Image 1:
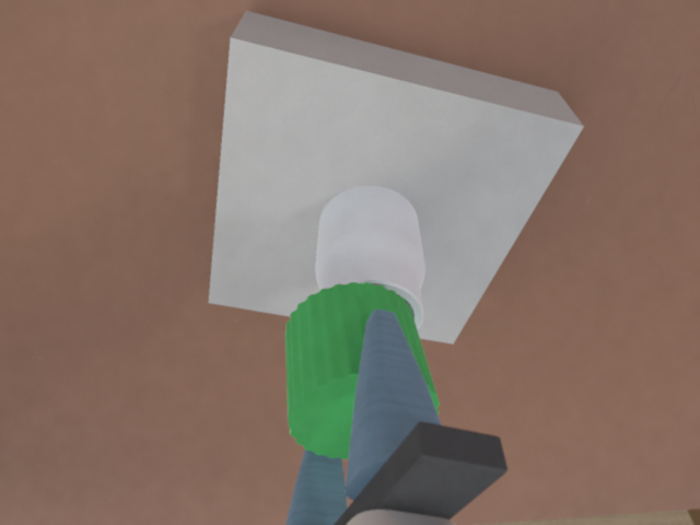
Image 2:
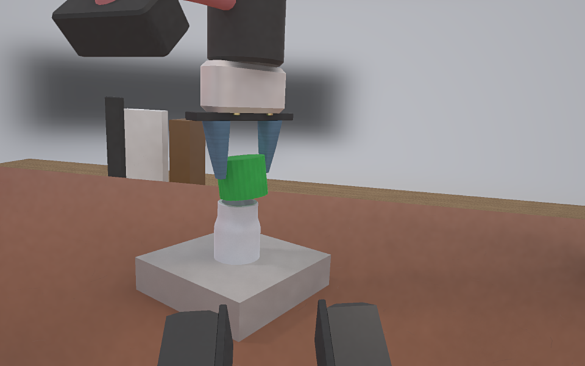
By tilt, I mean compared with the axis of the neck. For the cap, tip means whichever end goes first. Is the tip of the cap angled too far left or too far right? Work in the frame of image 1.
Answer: Too far left
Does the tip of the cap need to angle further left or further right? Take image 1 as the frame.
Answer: Further right
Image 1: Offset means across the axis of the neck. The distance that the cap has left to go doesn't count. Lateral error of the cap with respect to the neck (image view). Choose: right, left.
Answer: Left
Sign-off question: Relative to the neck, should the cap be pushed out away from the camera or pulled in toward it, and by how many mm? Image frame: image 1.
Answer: Out away from the camera, 2.6 mm
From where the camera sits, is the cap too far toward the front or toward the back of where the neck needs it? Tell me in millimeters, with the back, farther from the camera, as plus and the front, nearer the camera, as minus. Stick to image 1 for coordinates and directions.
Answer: -2.6 mm
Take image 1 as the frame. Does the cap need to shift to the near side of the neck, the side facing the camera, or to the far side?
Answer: far
